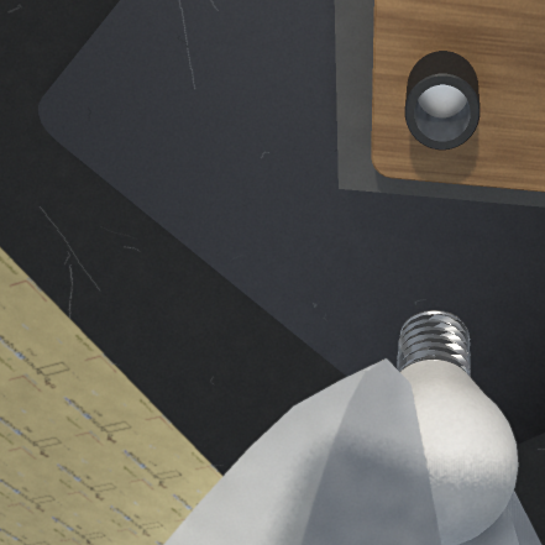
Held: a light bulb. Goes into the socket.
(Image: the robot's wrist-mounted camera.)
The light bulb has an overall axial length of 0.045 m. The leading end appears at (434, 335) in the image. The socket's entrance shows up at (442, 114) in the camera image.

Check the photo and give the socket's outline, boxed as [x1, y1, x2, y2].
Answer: [414, 84, 470, 141]
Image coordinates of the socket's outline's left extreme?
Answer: (414, 113)
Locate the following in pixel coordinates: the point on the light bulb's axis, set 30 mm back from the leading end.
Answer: (432, 457)
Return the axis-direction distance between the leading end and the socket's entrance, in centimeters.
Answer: 8.14 cm
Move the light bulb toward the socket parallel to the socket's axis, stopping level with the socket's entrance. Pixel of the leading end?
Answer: (438, 134)
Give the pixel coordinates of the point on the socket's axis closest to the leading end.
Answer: (440, 313)
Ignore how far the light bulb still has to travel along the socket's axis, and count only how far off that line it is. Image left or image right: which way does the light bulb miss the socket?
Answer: Image left
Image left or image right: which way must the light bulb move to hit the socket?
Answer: Image right
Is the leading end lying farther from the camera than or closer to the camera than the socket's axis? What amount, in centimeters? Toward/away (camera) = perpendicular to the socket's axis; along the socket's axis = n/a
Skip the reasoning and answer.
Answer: Farther, 0.56 cm
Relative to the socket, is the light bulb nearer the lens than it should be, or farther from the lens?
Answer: Farther
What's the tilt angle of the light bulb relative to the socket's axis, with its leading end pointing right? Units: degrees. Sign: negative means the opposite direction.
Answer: 0
